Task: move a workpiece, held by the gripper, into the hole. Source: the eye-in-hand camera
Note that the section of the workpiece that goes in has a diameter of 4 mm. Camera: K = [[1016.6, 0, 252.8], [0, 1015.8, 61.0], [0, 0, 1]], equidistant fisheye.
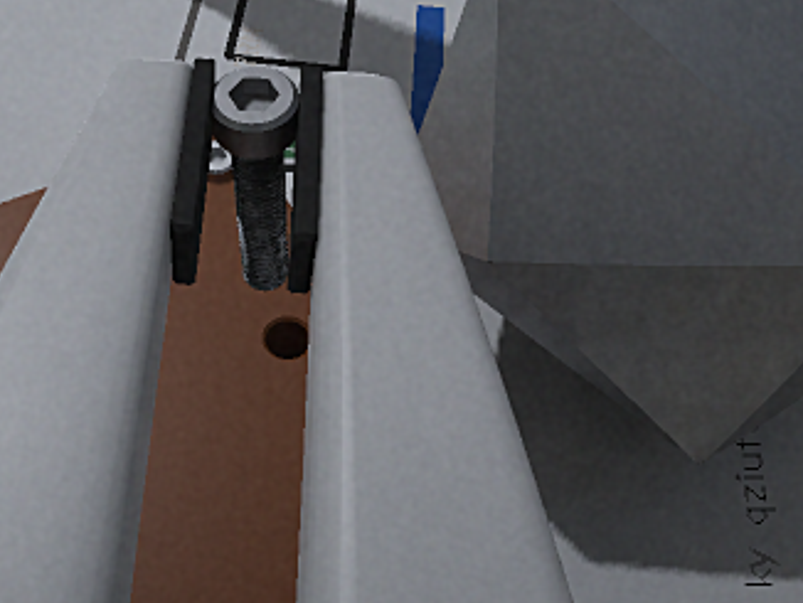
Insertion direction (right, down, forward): [0.00, 0.71, 0.71]
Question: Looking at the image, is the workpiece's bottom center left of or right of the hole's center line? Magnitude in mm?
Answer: 2.4 mm left
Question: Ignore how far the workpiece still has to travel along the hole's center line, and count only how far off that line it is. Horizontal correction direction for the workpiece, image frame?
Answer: right
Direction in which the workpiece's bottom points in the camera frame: [0.05, 0.71, 0.70]
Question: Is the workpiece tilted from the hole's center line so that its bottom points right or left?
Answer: Right
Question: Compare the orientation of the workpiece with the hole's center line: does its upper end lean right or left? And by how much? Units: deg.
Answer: 3° left
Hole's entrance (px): (287, 338)
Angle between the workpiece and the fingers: 90°
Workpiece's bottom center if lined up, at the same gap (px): (295, 219)
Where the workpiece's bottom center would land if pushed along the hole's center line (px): (262, 385)
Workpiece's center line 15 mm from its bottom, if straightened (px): (268, 161)
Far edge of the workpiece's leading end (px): (266, 253)
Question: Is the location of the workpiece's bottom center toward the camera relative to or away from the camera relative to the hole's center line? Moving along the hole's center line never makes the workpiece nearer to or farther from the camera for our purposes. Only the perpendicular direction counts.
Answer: Toward
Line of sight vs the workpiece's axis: 33°
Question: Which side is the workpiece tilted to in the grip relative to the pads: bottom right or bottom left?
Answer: Right
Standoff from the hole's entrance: 21.4 mm
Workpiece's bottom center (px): (265, 272)
